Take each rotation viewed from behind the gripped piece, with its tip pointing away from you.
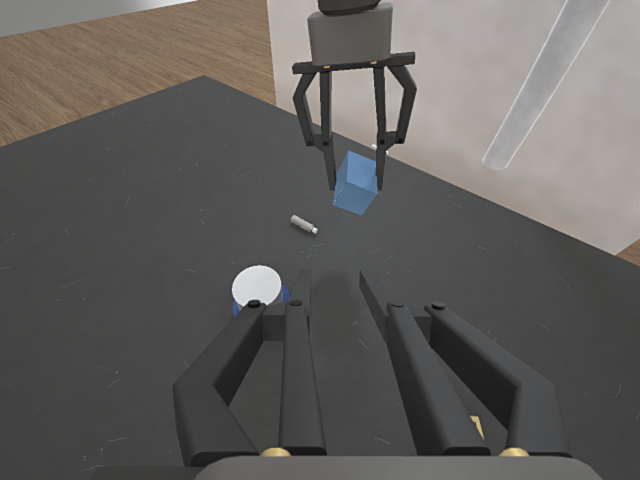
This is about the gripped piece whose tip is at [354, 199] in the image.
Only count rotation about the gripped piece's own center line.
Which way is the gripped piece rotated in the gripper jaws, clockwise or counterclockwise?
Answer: Counterclockwise

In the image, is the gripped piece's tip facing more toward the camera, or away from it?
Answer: Toward
